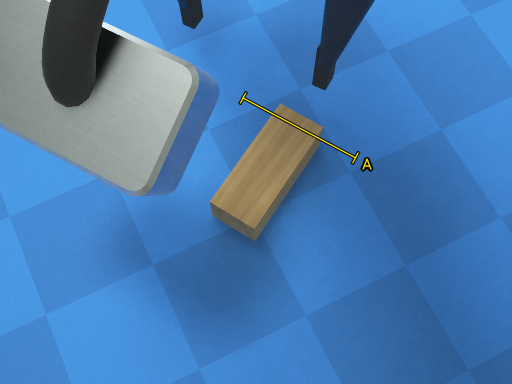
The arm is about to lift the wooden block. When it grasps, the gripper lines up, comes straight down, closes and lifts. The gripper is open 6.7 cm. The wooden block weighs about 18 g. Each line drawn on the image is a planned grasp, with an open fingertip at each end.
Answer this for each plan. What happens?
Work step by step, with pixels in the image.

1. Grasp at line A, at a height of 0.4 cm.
Open fingertips: (243, 98) and (355, 157)
Way in: clear.
The fingers overlap it by 1.6 cm from their tips.
Width at the pads: 2.4 cm
Once gripped, the pads press on it head-on.
Weight: about 18 g
Center of mass: (267, 171), 3.1 cm horizontally from the middle of where it's gripped
The pads can hold that.
Answer: It's held firmly, and lifts cleanly.
